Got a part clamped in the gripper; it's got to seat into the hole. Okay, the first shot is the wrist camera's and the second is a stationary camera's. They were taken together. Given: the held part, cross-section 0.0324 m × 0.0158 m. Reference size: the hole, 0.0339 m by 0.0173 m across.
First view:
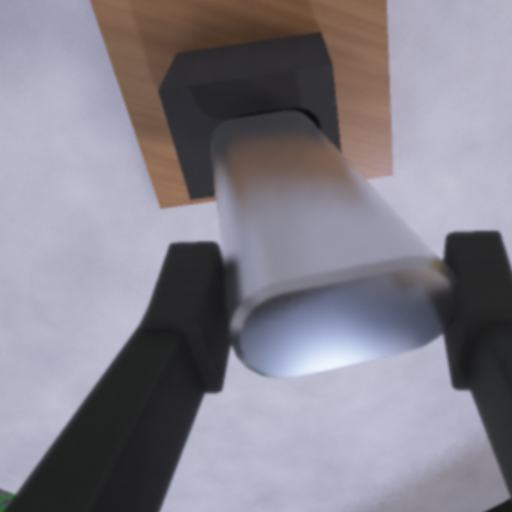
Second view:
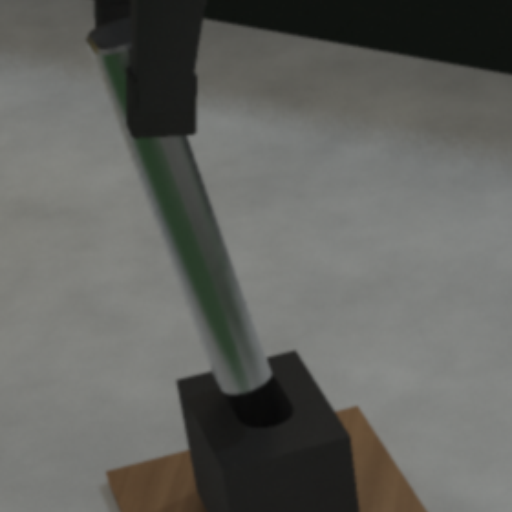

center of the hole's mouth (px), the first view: (271, 136)
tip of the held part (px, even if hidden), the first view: (262, 139)
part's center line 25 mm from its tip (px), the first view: (273, 161)
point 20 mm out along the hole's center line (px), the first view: (272, 162)
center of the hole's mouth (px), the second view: (257, 399)
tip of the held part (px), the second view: (241, 373)
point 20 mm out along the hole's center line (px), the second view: (249, 343)
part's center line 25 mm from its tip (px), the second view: (214, 300)
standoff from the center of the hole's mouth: 12 mm
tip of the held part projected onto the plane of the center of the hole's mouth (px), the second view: (246, 405)
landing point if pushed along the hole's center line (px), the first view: (263, 125)
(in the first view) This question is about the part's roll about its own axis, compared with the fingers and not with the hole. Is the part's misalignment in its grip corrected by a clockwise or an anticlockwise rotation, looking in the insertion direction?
Clockwise
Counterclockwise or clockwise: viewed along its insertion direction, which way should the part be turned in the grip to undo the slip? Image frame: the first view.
It should be turned clockwise in the grip.
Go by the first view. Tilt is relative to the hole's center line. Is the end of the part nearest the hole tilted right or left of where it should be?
left
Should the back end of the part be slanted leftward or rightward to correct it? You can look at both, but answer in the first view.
It should be slanted leftward.
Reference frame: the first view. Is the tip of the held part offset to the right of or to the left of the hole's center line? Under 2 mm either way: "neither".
left
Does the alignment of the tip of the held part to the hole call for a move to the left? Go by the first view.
no
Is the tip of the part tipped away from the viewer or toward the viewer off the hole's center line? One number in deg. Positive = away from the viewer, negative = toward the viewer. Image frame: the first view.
10
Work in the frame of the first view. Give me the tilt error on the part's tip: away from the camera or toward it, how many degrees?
Away from the camera, 10°
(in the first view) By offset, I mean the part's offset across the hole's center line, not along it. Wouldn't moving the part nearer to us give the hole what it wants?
No
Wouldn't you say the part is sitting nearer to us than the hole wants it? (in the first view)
Yes
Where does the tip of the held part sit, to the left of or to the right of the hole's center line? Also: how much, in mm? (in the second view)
4 mm left
